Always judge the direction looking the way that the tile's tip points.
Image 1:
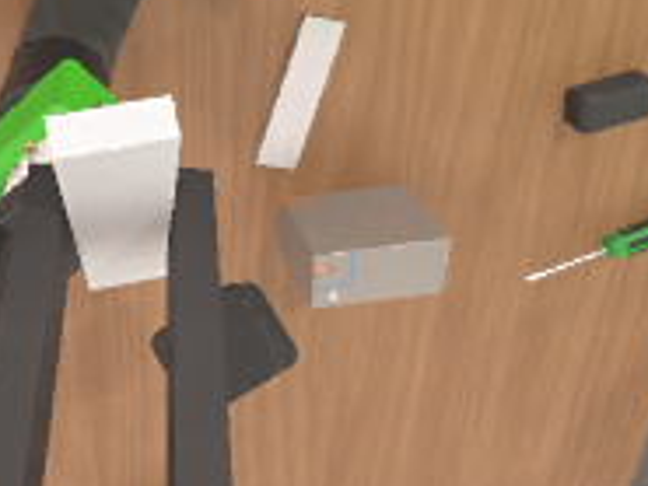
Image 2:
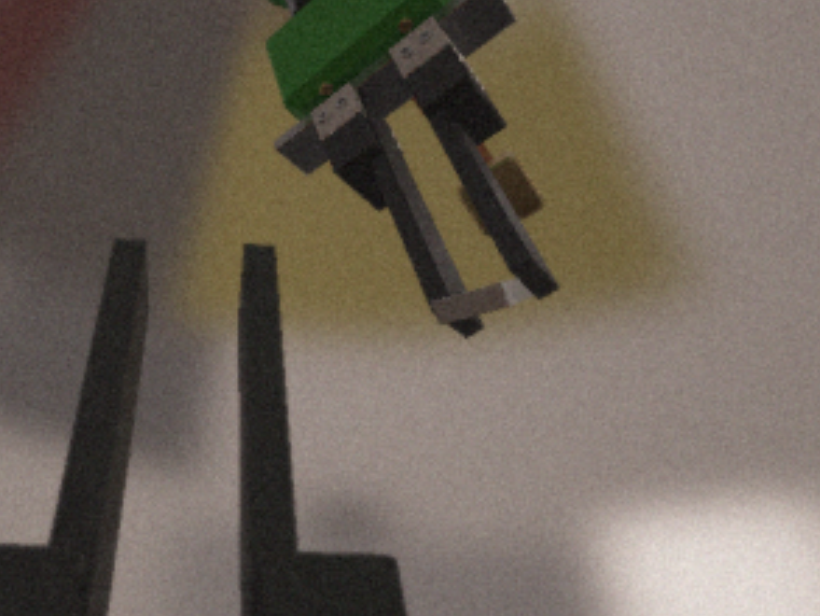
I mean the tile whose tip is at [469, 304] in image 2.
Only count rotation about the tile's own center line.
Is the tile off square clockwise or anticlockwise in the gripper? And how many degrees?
13.3 degrees anticlockwise
